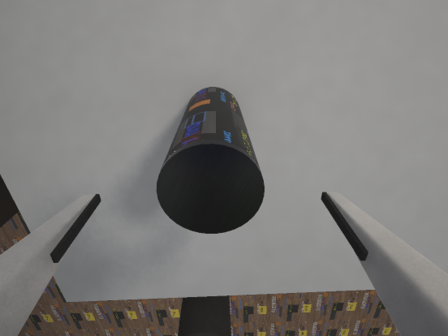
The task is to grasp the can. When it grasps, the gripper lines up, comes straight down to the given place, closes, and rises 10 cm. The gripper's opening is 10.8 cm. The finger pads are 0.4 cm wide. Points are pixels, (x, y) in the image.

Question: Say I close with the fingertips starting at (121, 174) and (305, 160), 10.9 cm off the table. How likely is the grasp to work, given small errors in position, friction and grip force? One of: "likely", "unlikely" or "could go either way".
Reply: likely
